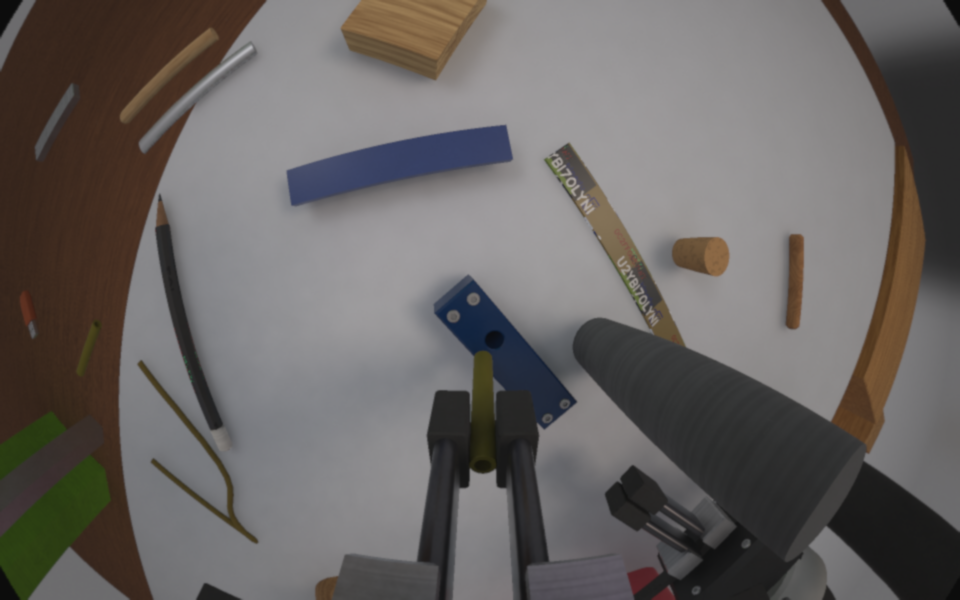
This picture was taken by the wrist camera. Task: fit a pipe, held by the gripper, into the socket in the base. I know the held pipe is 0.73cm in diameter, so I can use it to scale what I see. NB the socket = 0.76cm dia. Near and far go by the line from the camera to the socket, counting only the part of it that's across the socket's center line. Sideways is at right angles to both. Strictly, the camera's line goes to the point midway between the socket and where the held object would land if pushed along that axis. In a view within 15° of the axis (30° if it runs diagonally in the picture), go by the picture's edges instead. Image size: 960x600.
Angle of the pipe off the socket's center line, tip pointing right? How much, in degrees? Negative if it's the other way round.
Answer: 12

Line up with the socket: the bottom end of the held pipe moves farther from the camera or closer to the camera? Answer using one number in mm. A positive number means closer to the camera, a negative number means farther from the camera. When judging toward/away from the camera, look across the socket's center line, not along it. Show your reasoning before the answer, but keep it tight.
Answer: Tip at [482, 358], socket at [494, 340]
Gap along the axis ≈ 1.0 mm
Pushed straight in, it lands at [482, 357]
Its miss has a component of 10.0 px farther from the camera
Scale that way ≈ 2.35 px/mm
Offset = 10.0 / 2.35 = 4.3 mm
=> 4.3

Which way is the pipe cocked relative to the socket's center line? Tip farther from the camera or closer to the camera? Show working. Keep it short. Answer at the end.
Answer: Tip at [482, 358]
50 mm back along its center line: [482, 449]
If it were straight, that would be at [511, 423]
The difference has a component of 14.0 px farther from the camera
At about 3.03 px/mm, that's 14.0 / 3.03 = 4.6 mm
Its rear end leans asin(4.6 / 50) = 5° that way, so its tip points closer to the camera
=> Closer

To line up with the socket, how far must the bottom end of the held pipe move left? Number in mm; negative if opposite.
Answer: -7.5

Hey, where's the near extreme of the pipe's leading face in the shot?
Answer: [478, 351]

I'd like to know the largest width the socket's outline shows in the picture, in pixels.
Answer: 19

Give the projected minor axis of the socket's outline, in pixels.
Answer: 18

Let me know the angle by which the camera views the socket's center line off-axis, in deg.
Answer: 20

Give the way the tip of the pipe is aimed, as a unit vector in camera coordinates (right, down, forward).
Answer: [0.00, -0.35, 0.93]
